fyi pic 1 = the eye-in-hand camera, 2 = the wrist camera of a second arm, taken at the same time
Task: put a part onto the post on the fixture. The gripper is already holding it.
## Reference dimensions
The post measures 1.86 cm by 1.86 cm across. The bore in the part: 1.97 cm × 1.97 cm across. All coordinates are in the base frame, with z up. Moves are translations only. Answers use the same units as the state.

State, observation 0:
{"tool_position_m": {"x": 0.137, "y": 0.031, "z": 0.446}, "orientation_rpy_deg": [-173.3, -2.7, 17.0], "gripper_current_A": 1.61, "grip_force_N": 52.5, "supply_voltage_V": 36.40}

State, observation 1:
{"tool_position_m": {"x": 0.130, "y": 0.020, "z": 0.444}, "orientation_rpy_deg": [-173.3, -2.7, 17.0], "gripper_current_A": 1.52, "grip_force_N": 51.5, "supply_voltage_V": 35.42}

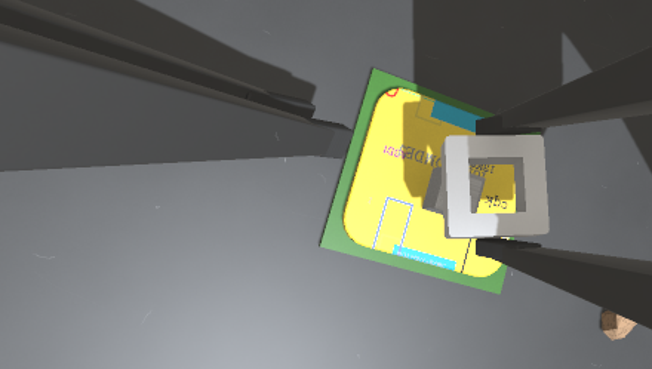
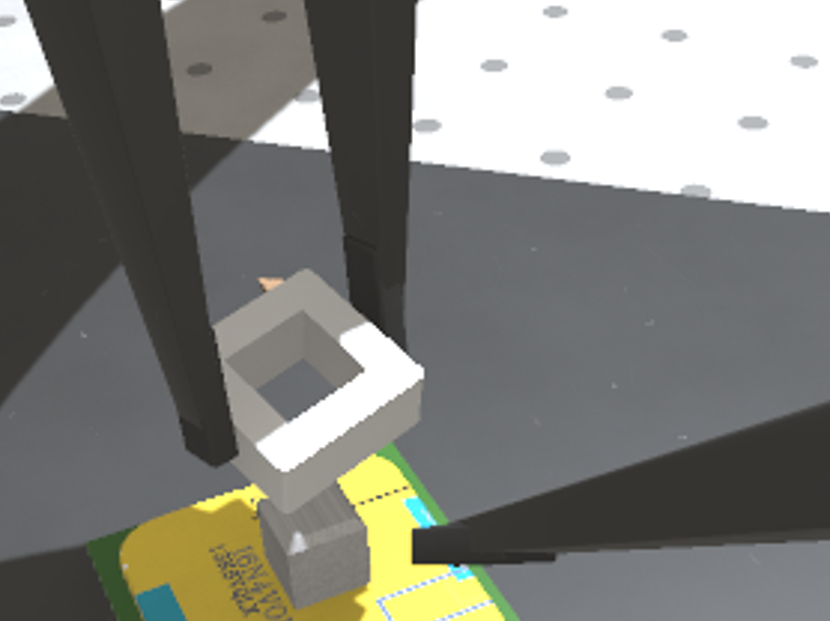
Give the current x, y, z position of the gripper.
{"x": 0.130, "y": 0.020, "z": 0.444}
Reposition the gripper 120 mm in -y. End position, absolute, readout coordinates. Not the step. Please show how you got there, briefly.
Now at {"x": 0.130, "y": 0.020, "z": 0.444}
Move by {"x": 0.000, "y": -0.120, "z": 0.000}
x: 0.130 + 0.000 = 0.130
y: 0.020 - 0.120 = -0.100
z: 0.444 + 0.000 = 0.444
So: {"x": 0.130, "y": -0.100, "z": 0.444}
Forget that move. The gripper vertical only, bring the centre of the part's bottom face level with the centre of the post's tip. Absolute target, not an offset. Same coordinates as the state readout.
{"x": 0.130, "y": 0.020, "z": 0.418}
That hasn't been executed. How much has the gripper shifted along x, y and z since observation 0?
{"x": -0.007, "y": -0.011, "z": -0.002}
